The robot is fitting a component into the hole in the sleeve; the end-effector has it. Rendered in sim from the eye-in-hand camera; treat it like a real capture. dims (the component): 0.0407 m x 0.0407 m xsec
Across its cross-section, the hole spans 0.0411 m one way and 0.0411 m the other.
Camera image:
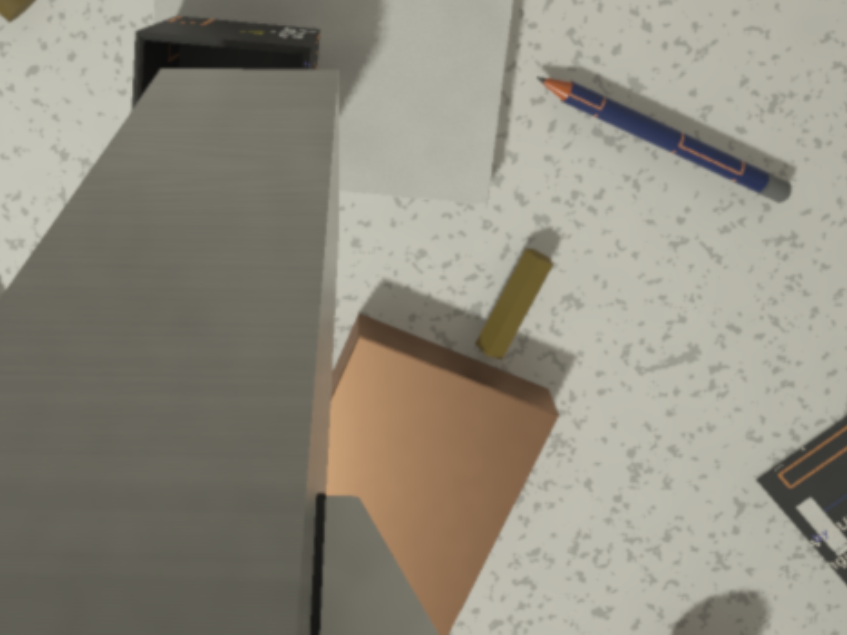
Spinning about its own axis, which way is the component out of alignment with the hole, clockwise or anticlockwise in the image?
It's out anticlockwise.

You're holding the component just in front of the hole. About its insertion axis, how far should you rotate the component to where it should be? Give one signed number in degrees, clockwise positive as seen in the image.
+5°

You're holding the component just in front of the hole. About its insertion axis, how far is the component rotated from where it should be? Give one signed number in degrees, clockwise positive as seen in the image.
-5°

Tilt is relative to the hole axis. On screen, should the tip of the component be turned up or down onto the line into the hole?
down

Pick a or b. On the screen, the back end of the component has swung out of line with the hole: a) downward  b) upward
a

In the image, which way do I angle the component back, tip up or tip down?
Tip down

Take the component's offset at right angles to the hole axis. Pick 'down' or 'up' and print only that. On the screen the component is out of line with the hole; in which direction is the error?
down

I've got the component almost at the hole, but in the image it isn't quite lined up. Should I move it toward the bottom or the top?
top

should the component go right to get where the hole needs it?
no

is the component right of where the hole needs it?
yes
